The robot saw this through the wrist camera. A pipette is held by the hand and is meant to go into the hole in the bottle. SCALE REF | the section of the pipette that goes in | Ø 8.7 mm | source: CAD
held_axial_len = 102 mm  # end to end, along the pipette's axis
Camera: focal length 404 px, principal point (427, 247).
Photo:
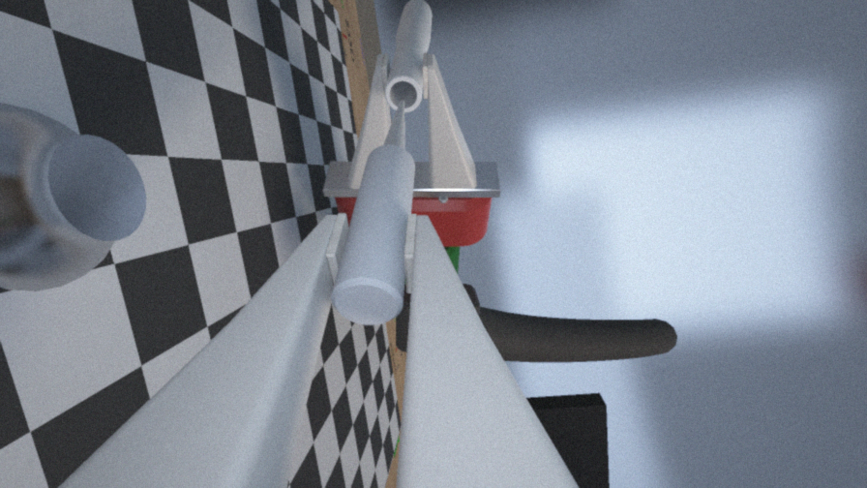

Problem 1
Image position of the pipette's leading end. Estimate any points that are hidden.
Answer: (402, 101)
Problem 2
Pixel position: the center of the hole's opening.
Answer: (403, 95)
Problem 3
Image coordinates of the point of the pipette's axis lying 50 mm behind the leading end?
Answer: (390, 169)
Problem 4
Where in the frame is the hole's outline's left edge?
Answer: (389, 92)
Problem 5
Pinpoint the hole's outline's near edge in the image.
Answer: (405, 81)
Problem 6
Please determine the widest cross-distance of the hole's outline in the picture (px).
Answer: 28 px
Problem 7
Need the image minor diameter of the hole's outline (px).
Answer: 27 px
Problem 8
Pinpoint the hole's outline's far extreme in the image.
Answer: (401, 108)
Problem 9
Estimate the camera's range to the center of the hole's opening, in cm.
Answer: 17.4 cm
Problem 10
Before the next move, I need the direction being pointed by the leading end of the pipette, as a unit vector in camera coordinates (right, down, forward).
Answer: [0.02, -0.67, 0.74]
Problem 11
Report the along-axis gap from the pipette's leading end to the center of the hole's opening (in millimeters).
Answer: 6.7 mm
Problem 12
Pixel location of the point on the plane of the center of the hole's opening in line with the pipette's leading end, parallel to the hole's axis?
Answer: (403, 95)
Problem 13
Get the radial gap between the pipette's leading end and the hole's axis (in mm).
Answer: 0.0 mm
